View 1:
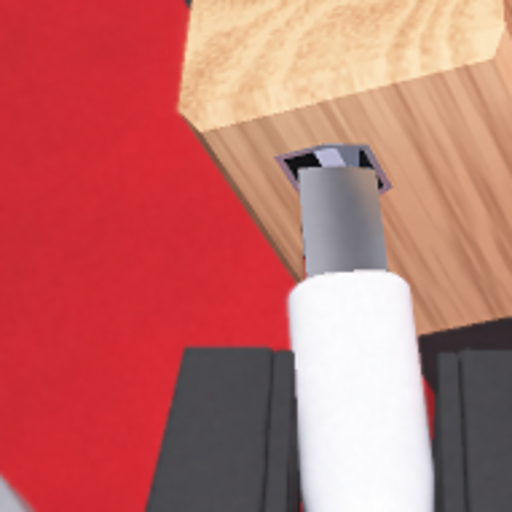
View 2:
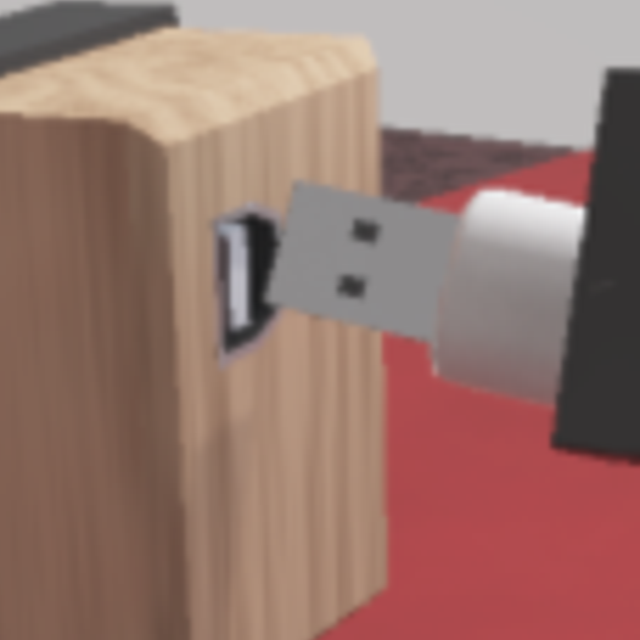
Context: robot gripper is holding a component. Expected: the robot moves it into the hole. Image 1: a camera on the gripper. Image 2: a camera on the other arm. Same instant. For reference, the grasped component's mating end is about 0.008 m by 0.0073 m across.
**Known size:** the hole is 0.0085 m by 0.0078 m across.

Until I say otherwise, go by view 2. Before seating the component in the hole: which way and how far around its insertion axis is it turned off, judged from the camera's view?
clockwise 21°
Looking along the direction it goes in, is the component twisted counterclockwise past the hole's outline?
No.
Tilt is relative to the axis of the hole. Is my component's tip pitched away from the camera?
No.
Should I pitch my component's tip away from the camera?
Yes.
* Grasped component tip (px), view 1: (337, 187)
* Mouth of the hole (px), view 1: (336, 176)
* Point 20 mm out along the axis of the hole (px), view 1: (332, 359)
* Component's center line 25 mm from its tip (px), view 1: (363, 446)
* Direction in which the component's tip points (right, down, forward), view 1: [-0.09, -0.72, 0.69]
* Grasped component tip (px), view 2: (297, 248)
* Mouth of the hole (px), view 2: (249, 279)
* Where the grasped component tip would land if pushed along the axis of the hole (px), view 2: (255, 244)
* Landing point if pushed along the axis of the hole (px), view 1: (337, 161)
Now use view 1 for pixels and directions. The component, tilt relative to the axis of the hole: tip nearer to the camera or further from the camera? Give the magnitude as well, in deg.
Nearer, 7°
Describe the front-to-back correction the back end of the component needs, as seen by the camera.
Leaning toward the camera
